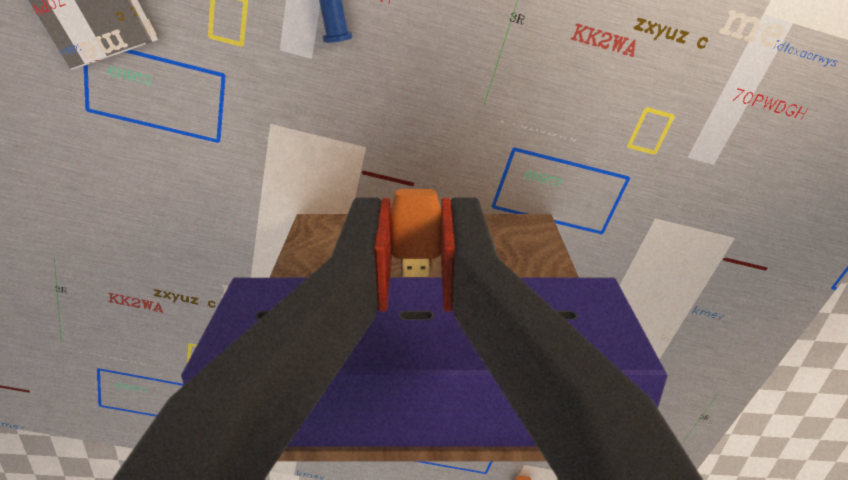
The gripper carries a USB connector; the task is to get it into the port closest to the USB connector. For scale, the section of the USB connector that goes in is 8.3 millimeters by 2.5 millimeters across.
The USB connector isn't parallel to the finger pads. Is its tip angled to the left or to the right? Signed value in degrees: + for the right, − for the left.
0
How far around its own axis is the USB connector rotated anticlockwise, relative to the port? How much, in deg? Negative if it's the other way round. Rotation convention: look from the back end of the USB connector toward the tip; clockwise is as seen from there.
0
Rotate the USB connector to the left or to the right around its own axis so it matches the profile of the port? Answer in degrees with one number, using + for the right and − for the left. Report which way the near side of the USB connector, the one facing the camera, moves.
0
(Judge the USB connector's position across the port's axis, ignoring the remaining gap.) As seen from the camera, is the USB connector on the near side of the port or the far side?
near
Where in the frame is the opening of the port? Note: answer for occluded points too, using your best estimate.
[416, 315]
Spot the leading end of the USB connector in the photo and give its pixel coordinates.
[416, 275]
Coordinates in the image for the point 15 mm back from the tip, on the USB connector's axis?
[415, 227]
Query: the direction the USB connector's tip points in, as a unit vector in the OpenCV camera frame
[0.00, 0.87, 0.50]
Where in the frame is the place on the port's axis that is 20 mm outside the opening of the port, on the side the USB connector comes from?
[416, 256]
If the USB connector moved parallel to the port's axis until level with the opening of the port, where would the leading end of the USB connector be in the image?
[416, 319]
